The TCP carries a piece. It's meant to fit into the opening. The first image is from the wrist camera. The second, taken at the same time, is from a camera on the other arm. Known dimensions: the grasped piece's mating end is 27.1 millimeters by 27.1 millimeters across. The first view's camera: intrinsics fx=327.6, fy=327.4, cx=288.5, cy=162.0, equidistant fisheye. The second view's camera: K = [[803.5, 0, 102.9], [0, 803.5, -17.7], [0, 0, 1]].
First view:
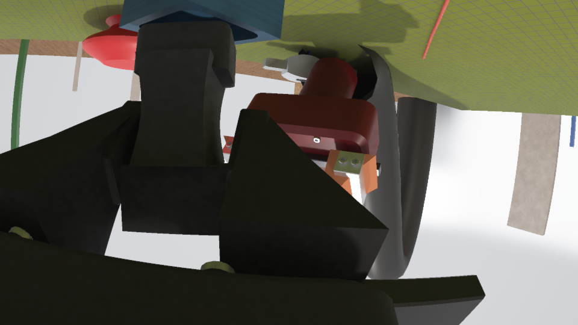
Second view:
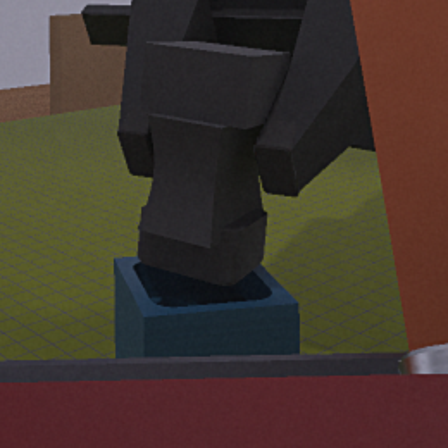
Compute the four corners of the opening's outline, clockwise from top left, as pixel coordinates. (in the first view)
(133, 27), (189, 7), (264, 37), (202, 46)
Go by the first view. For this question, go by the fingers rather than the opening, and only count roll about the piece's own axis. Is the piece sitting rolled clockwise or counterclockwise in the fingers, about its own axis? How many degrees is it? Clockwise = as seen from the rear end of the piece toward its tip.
0°
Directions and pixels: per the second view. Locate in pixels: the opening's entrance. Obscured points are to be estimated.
(199, 278)
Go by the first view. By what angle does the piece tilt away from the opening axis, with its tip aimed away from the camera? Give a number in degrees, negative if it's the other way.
5
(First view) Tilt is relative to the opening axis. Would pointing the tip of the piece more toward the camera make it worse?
No
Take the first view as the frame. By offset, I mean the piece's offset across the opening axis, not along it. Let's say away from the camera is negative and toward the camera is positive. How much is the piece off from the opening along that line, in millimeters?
+2.9 mm
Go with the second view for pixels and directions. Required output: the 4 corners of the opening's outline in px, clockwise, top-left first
(129, 261), (237, 253), (279, 298), (155, 309)
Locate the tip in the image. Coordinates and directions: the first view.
(190, 37)
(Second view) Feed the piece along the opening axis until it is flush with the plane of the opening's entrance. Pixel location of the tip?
(200, 273)
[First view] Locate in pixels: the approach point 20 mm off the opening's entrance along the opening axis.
(189, 91)
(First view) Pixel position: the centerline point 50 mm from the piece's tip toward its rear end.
(185, 201)
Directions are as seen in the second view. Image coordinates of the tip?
(200, 261)
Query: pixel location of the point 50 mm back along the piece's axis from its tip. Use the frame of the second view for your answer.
(218, 71)
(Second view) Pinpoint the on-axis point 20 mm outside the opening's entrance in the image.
(198, 202)
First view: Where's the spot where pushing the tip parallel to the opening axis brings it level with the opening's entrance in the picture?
(192, 27)
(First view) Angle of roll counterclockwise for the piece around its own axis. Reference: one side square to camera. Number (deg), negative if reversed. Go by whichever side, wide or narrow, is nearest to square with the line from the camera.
13
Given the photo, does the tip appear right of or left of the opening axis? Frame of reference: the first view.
left
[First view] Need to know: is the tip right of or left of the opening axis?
left
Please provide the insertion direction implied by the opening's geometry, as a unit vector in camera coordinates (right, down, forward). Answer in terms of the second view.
[0.01, 1.00, 0.02]
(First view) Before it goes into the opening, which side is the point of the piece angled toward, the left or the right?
It's angled toward the left.
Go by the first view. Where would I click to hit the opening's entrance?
(197, 30)
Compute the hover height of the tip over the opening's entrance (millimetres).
3.3 mm
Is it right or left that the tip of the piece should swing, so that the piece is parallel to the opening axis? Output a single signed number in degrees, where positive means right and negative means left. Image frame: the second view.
6
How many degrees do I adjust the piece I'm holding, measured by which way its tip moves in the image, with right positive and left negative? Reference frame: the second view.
6°
